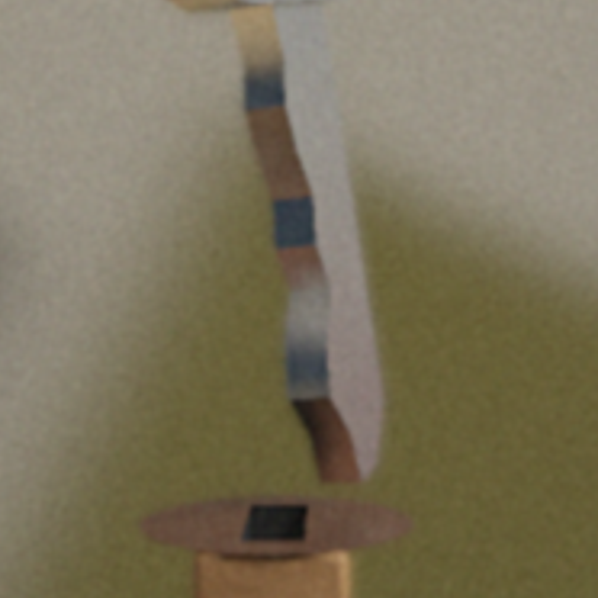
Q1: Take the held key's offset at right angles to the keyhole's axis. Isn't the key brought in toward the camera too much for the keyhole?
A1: No
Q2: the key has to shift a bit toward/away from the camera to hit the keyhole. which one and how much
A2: toward, 4.5 mm
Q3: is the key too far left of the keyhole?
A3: no
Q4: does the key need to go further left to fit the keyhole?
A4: yes
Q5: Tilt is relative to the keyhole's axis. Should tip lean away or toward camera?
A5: toward
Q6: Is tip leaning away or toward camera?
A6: away
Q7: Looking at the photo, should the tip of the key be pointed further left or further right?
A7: It should be pointed further left.
